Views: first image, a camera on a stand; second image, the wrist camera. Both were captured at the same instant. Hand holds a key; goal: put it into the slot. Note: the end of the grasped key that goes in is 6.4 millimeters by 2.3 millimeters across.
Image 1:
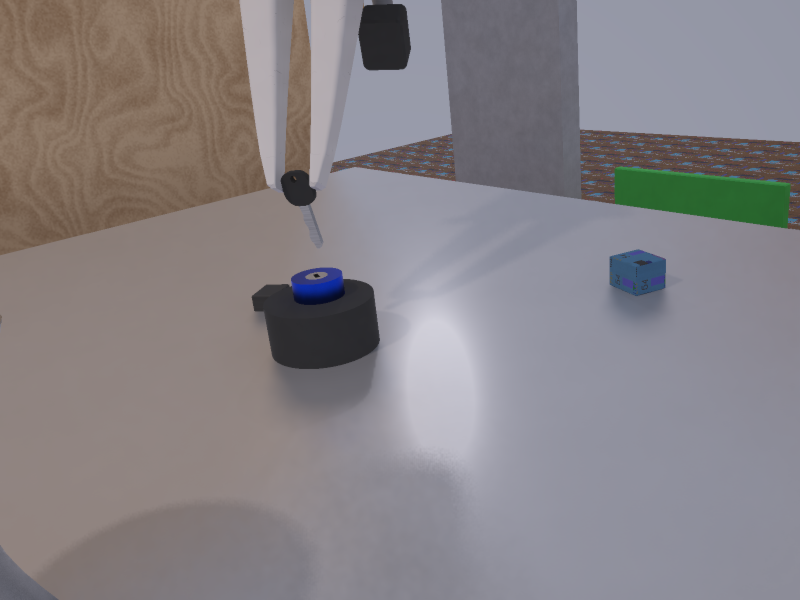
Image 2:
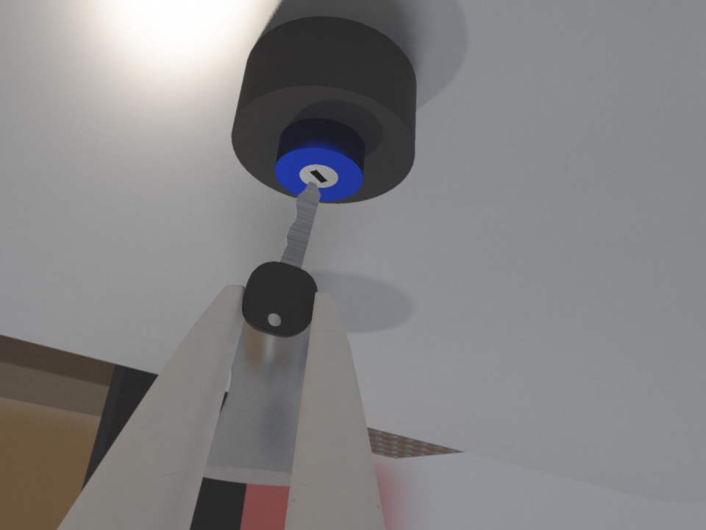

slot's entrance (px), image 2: (318, 176)
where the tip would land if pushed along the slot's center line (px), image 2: (315, 150)
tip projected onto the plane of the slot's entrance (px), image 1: (322, 268)
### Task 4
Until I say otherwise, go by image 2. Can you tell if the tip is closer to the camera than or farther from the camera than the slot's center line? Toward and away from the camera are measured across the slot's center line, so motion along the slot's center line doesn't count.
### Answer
closer
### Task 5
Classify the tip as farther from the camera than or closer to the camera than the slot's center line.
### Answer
closer
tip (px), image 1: (319, 247)
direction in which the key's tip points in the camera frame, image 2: [0.22, -0.92, 0.33]
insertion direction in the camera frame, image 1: [0.11, 0.93, 0.36]
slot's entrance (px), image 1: (316, 275)
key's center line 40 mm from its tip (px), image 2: (276, 313)
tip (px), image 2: (311, 183)
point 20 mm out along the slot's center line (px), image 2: (312, 229)
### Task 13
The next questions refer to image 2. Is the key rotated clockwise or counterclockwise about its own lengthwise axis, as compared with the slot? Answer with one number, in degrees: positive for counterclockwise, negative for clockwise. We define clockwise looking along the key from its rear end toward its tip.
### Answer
41
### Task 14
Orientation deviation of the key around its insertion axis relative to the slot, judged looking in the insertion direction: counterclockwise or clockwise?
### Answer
counterclockwise
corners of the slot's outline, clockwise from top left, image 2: (309, 171), (316, 169), (328, 180), (321, 183)
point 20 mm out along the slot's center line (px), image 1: (311, 240)
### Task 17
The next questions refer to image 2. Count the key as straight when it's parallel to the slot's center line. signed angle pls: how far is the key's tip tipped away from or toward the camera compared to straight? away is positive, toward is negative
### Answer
-8°
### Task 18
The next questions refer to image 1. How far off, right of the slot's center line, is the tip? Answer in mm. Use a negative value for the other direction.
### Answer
4
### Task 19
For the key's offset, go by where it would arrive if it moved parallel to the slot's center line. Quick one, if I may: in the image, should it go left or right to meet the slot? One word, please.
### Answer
left
